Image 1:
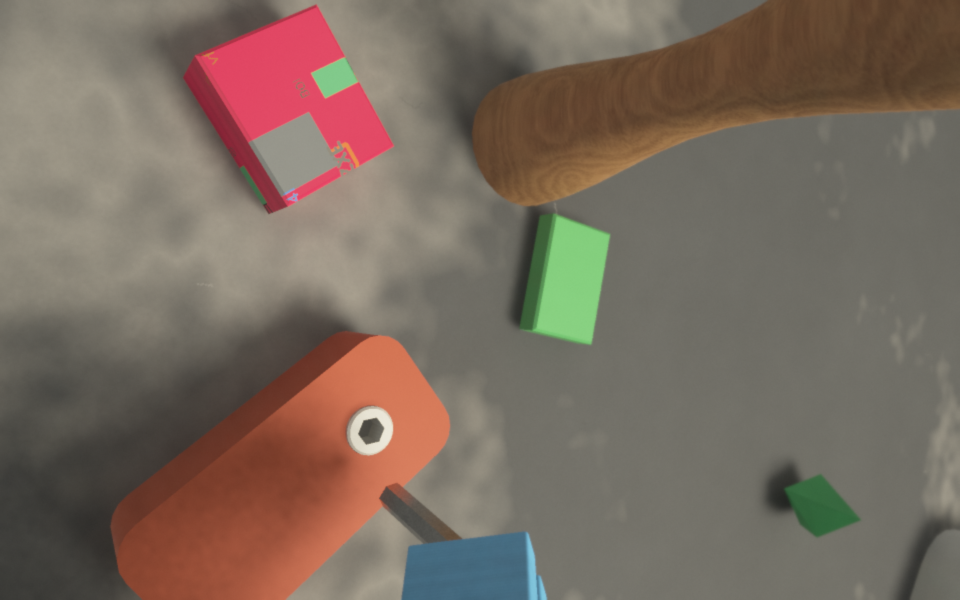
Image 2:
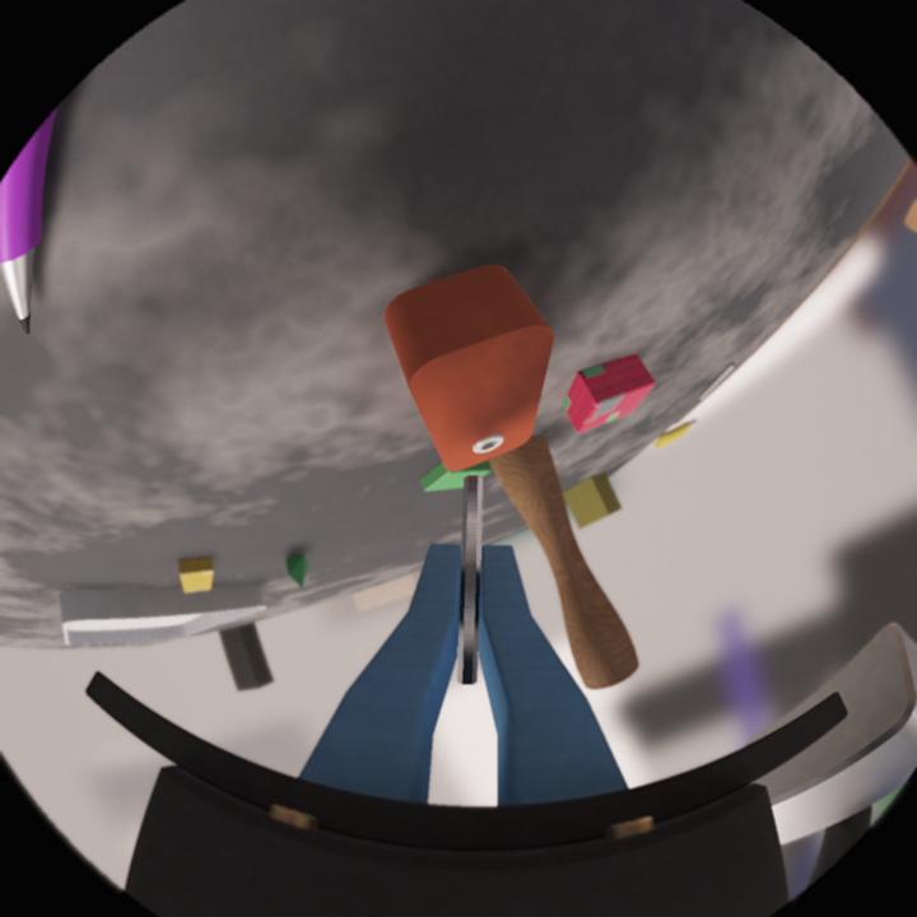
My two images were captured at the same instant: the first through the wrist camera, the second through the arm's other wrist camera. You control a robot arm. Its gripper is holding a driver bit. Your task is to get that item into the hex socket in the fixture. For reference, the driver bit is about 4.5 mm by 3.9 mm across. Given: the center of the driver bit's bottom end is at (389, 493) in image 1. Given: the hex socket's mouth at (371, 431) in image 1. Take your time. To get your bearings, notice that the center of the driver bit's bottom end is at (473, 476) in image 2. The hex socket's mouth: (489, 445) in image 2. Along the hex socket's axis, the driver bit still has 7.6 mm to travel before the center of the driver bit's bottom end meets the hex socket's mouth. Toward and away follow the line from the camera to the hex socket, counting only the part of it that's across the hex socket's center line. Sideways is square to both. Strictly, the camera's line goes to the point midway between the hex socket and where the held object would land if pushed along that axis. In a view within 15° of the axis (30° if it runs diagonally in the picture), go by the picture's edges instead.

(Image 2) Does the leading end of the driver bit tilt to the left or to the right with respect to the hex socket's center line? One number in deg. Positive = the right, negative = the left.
+22.7

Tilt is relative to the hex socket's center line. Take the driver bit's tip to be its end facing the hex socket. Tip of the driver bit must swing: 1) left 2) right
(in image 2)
1

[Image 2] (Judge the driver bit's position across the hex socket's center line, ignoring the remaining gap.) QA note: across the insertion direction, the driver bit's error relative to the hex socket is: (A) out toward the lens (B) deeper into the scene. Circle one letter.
A

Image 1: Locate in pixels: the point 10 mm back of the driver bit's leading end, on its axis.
(427, 527)

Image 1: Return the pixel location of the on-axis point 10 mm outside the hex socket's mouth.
(395, 441)

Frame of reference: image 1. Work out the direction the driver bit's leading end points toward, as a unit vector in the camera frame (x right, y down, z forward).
[-0.67, -0.33, 0.66]

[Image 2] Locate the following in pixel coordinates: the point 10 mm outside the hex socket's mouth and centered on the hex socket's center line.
(504, 480)

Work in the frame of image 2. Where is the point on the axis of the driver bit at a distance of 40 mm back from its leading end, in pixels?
(468, 650)

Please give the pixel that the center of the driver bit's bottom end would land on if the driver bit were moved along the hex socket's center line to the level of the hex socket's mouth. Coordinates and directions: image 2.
(461, 448)

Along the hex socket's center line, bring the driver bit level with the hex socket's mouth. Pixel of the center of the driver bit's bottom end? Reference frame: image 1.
(371, 482)
